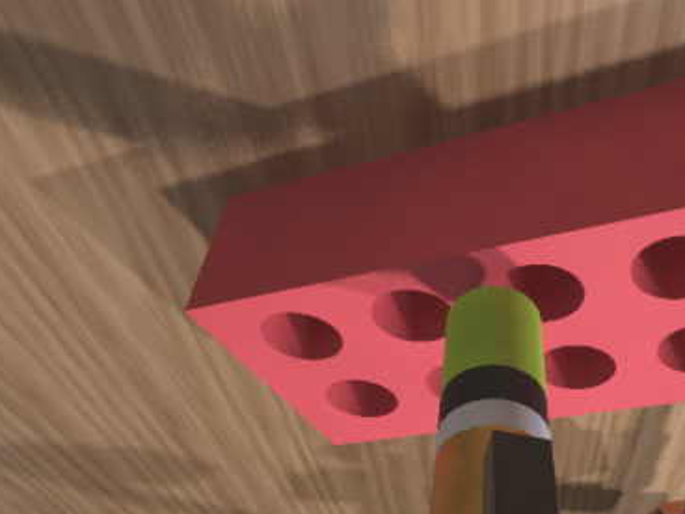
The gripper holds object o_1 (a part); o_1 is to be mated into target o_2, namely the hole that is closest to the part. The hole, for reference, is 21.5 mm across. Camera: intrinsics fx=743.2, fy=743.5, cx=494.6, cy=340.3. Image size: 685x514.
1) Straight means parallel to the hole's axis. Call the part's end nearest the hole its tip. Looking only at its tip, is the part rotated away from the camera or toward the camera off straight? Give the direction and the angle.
Away from the camera, 16°

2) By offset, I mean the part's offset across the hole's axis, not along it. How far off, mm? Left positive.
9.9 mm

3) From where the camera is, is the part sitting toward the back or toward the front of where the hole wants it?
front

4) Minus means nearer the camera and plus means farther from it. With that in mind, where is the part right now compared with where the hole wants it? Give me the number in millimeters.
-2.3 mm

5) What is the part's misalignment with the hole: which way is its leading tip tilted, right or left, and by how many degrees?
Left, 3 degrees

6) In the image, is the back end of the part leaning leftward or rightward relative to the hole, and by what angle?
Rightward, 3°
